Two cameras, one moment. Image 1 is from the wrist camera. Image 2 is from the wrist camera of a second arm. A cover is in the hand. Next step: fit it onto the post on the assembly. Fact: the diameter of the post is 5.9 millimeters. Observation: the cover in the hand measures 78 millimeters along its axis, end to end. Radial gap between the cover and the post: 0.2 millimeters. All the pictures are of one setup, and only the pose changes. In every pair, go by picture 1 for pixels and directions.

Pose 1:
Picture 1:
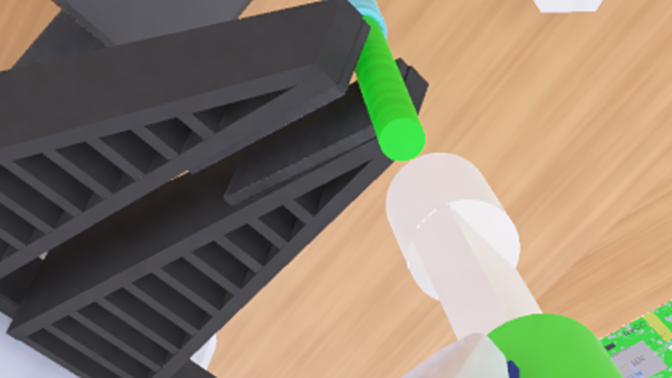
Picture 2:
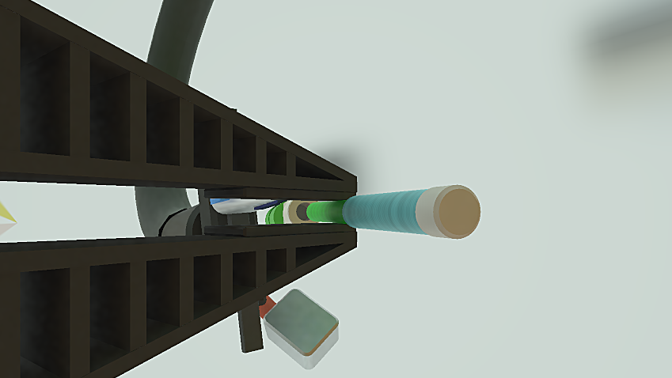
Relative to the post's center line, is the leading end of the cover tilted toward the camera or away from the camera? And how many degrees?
away, 5 degrees
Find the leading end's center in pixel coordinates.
[437, 202]
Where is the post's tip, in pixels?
[402, 140]

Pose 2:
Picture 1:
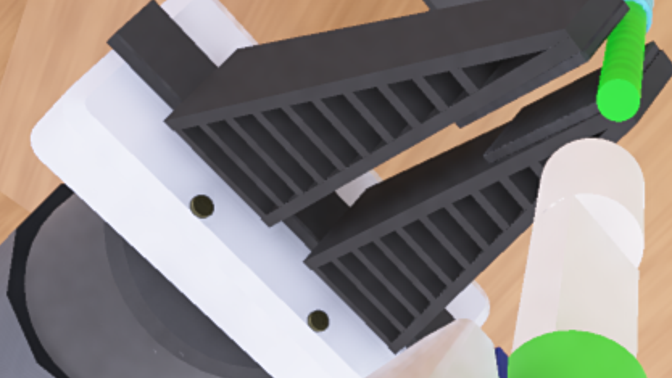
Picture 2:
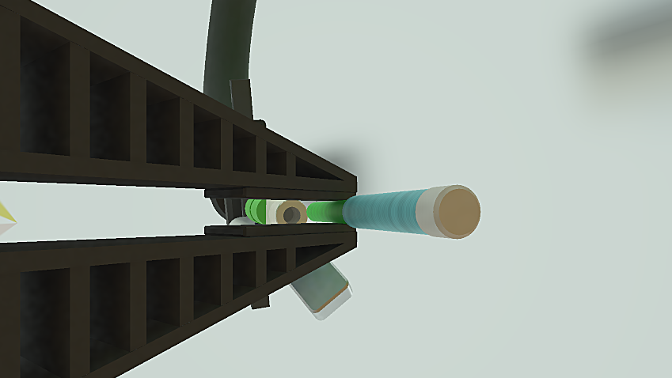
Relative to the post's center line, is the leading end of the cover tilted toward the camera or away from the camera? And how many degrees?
toward, 2 degrees
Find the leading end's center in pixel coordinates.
[592, 186]
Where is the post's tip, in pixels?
[618, 100]

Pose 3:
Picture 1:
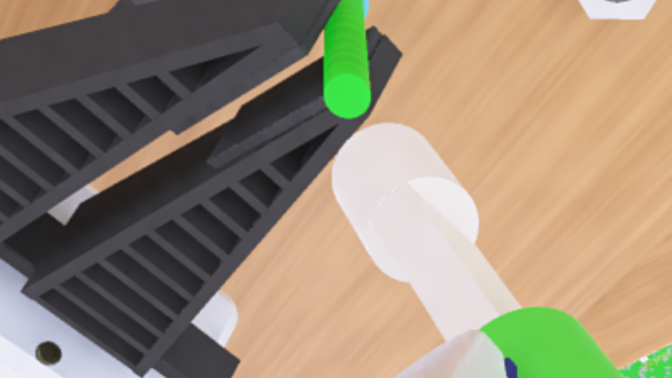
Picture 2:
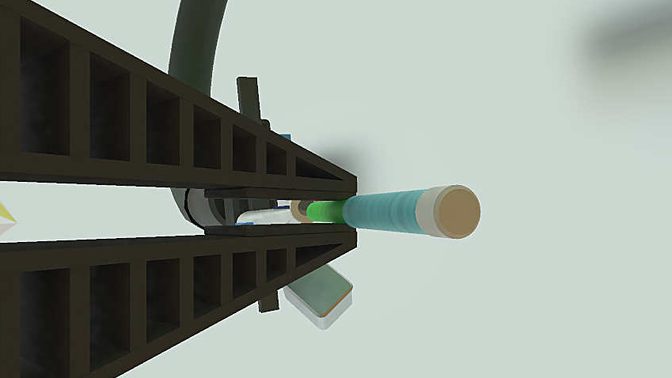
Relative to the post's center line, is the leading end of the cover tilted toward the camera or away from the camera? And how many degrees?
toward, 1 degree
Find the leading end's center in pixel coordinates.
[384, 173]
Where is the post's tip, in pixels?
[347, 96]

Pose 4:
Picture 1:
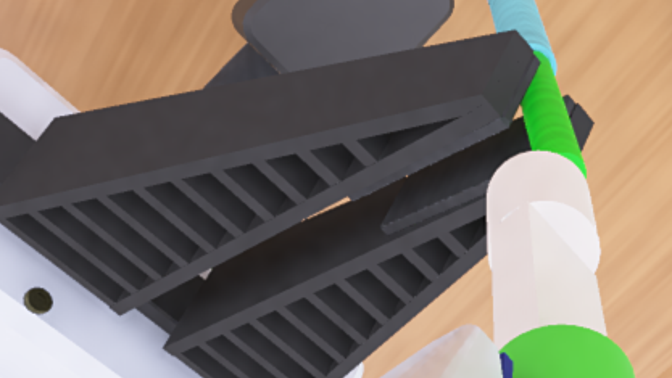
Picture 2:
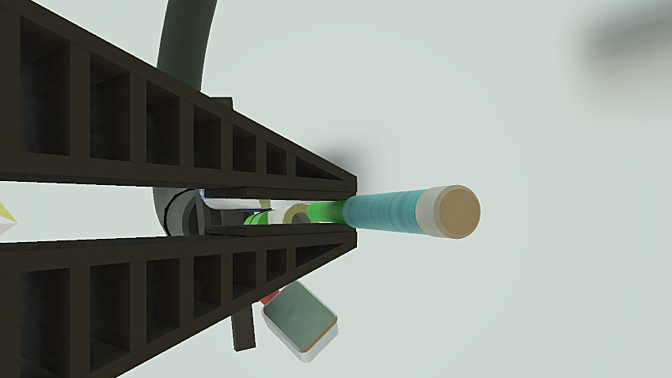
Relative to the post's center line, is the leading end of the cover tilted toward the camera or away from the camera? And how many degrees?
away, 3 degrees
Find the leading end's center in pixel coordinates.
[538, 199]
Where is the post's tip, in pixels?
[563, 175]

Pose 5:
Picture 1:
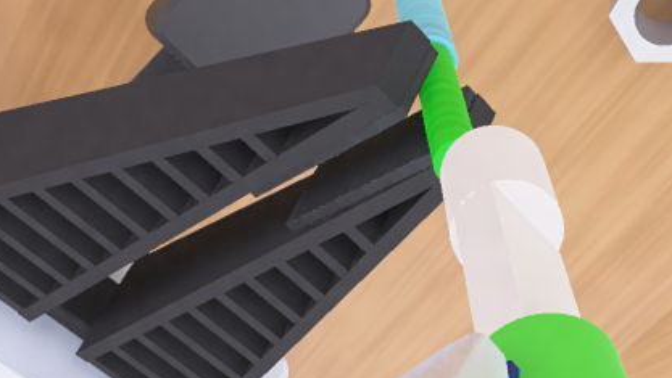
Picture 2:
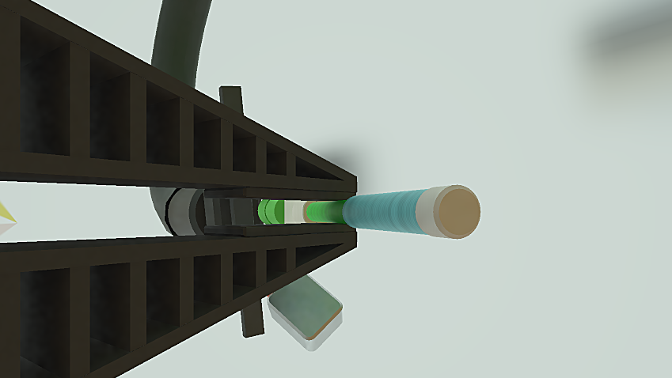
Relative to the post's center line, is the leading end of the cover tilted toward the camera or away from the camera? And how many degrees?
toward, 1 degree
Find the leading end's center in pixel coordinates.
[492, 174]
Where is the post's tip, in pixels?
[457, 163]

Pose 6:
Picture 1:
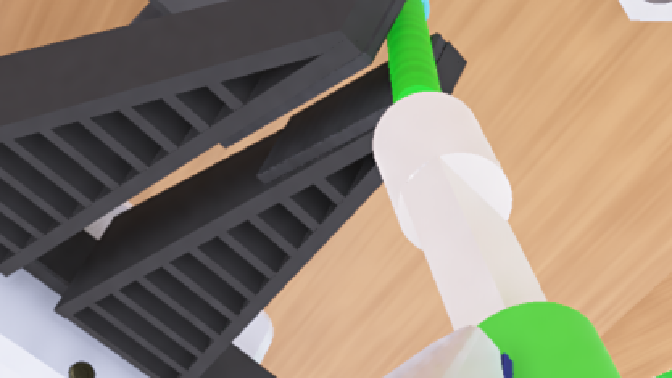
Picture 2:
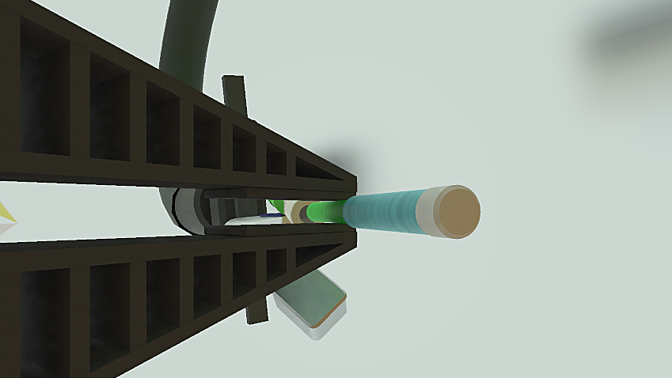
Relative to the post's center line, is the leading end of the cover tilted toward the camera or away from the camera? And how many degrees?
toward, 5 degrees
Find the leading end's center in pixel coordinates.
[426, 141]
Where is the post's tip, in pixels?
[419, 109]
